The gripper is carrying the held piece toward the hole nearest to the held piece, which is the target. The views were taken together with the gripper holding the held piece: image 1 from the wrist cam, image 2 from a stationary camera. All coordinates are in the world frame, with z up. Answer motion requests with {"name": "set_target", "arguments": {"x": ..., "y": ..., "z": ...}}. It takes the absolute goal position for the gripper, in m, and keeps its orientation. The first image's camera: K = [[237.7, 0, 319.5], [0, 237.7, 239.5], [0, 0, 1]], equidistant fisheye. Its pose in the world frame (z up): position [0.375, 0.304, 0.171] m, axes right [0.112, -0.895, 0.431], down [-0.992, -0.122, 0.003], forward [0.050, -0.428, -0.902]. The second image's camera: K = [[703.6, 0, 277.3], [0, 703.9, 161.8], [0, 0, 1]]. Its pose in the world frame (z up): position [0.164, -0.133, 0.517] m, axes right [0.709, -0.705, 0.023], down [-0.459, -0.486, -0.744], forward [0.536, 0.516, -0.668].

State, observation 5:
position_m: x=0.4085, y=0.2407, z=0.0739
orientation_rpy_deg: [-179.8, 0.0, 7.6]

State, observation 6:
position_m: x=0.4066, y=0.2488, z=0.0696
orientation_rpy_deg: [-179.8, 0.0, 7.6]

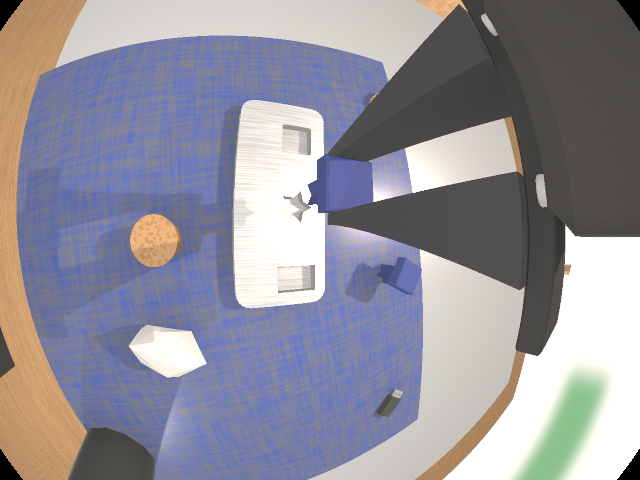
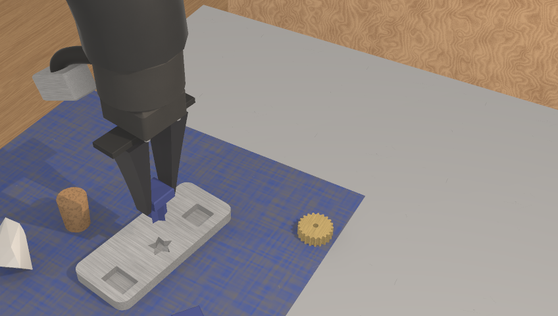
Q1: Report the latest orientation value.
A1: [-179.8, 0.0, 7.6]

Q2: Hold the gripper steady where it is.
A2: {"name": "set_target", "arguments": {"x": 0.4066, "y": 0.2488, "z": 0.0696}}

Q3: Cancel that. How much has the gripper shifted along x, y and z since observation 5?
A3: x=-0.0019, y=0.0081, z=-0.0043

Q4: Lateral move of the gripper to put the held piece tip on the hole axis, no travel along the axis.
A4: {"name": "set_target", "arguments": {"x": 0.4054, "y": 0.2488, "z": 0.0696}}
